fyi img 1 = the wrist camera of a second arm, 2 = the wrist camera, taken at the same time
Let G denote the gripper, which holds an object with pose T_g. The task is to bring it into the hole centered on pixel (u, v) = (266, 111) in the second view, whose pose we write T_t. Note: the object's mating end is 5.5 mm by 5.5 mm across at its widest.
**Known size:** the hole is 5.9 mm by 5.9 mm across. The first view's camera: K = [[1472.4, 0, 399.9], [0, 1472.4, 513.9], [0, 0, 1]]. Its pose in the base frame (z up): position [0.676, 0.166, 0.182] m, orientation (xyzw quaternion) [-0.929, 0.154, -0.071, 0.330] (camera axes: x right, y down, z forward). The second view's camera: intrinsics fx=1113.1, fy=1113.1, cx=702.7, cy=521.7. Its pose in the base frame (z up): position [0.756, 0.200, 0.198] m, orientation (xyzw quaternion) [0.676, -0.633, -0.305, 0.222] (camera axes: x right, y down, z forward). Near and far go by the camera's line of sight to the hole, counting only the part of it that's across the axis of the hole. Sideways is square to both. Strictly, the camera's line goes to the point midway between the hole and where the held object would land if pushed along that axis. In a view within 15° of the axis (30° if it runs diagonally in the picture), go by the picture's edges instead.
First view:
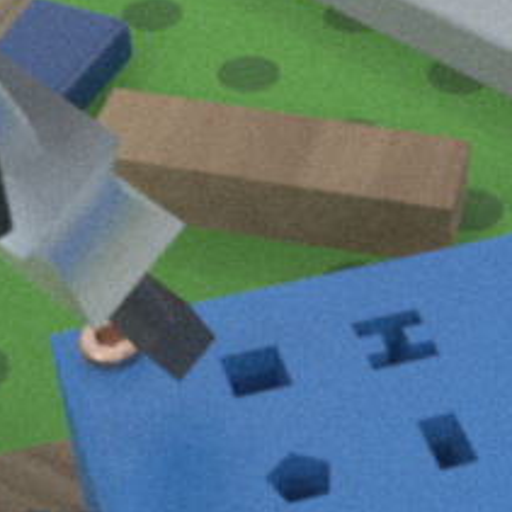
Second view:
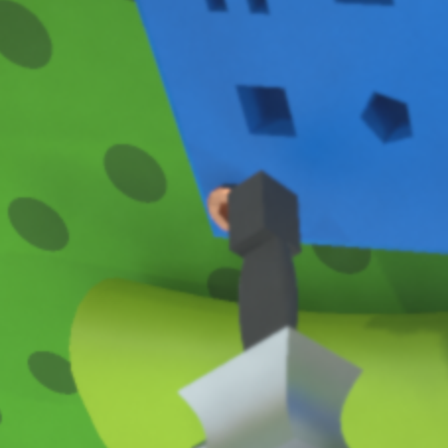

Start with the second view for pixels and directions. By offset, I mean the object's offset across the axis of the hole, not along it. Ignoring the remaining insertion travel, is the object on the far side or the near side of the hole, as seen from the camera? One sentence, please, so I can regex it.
It is on the far side.
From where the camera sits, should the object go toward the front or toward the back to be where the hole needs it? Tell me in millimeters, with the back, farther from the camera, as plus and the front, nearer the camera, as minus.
-4.9 mm
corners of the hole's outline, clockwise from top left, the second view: (235,84), (284,87), (297,137), (249,134)
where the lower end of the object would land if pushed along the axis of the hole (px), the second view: (282,170)
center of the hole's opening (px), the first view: (255,371)
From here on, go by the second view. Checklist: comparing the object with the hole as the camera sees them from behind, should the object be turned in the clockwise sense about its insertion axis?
Yes
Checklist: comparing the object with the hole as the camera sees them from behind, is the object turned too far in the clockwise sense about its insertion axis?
No
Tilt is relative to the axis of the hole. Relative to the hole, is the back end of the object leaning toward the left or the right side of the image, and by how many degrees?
Toward the right side, 28 degrees
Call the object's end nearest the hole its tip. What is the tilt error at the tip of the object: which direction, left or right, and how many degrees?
Left, 28°
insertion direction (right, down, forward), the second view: [0.13, -0.69, 0.72]
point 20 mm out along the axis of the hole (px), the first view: (245,209)
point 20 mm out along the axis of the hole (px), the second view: (187,192)
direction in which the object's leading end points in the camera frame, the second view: [-0.21, -0.88, 0.43]
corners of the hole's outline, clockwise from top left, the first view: (218,357), (275,344), (293,385), (234,398)
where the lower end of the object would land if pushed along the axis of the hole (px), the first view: (183,387)
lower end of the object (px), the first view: (178,345)
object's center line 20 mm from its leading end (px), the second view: (269,329)
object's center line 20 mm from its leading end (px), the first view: (99,259)
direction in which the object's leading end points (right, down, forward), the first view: [0.18, 0.24, 0.95]
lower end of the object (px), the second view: (262,192)
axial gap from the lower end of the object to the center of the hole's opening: 5.7 mm
